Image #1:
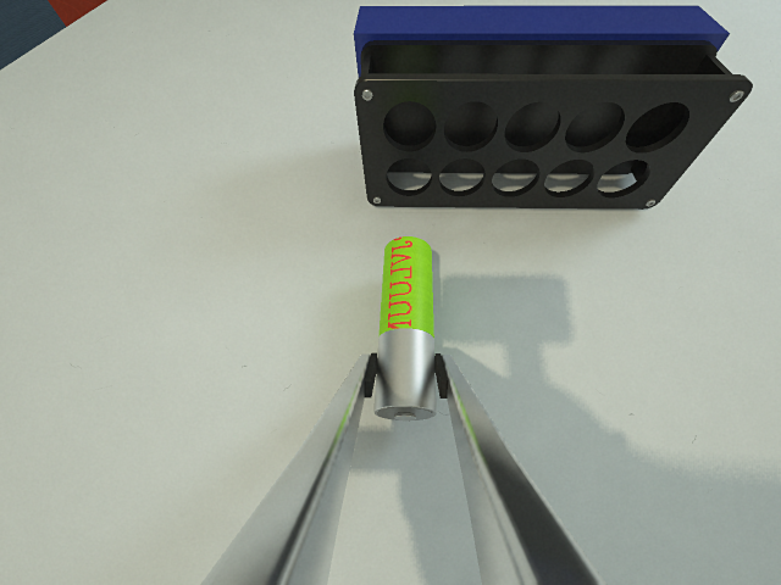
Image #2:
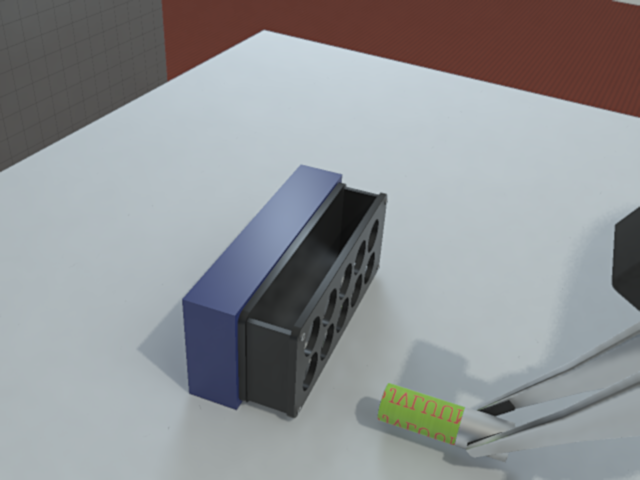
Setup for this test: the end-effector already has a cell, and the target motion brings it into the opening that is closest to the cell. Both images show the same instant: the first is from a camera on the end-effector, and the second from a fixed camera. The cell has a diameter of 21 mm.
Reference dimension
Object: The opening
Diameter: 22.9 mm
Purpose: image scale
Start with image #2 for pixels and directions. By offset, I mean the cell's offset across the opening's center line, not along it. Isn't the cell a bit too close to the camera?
No
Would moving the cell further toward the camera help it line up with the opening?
Yes
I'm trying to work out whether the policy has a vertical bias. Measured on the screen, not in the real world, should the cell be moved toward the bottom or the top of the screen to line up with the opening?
Top
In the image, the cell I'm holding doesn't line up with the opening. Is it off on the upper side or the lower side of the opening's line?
lower
